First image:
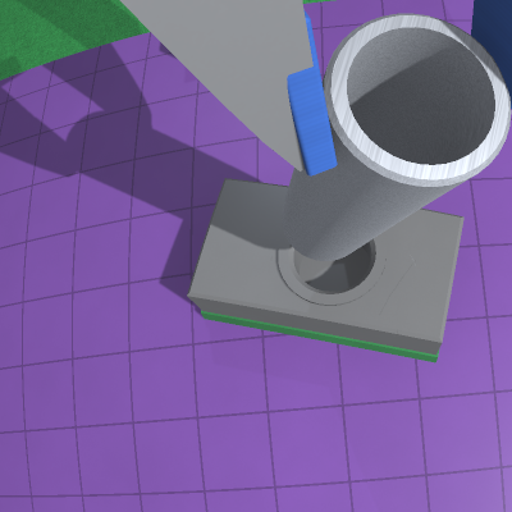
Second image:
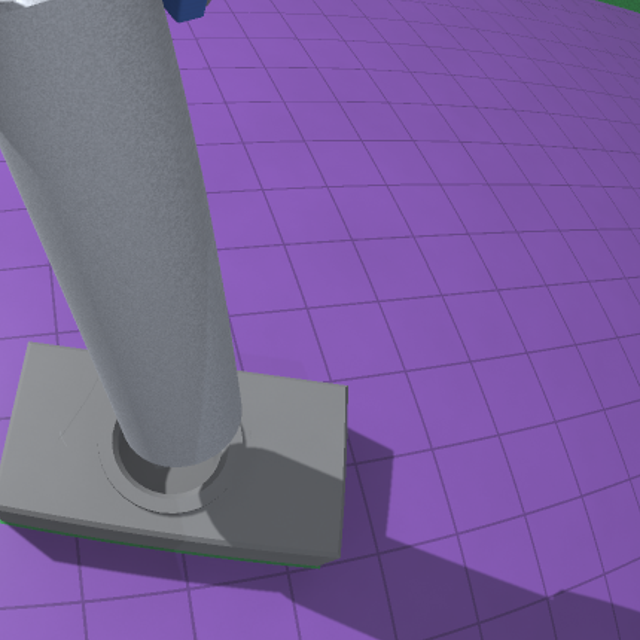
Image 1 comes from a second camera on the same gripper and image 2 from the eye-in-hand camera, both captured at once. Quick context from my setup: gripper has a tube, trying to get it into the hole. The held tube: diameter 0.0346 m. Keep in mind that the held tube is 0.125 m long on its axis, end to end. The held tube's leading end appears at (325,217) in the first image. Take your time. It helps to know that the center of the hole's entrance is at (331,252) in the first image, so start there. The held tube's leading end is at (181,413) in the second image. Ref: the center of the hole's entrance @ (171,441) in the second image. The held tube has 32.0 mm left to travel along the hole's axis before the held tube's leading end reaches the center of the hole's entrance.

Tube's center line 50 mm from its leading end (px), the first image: (347,188)
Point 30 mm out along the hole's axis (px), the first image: (326,223)
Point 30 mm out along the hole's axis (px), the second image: (180,410)
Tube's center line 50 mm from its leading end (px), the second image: (145,290)
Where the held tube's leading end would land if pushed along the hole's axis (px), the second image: (171,445)
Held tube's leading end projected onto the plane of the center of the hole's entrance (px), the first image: (331,249)

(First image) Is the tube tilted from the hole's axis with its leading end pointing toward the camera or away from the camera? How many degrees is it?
Away, 18.3°

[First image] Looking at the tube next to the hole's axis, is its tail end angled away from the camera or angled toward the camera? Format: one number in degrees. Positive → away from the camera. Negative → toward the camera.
-18.3

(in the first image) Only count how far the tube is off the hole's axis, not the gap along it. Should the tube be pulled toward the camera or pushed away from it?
pulled

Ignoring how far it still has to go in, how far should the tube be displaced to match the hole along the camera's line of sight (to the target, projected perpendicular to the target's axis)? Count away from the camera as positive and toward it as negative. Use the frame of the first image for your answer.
-2 mm

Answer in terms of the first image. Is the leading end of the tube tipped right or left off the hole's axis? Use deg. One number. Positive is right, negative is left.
-9.5

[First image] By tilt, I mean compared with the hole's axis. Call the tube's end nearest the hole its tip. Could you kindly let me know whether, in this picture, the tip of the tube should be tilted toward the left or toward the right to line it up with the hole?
The tip should be tilted toward the right.
